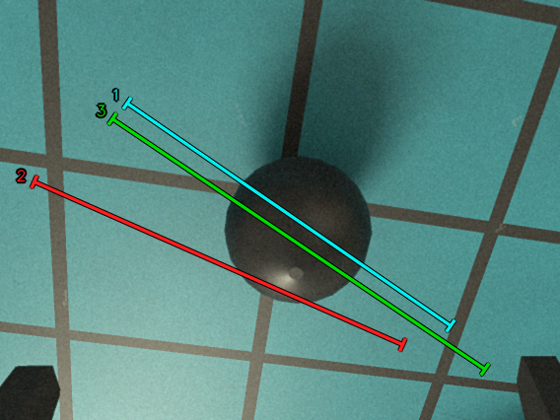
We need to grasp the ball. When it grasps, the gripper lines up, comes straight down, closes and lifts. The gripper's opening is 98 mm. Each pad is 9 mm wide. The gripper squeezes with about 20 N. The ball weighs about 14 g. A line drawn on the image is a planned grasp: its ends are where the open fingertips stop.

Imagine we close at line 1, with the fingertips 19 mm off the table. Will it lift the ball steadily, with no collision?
Yes.
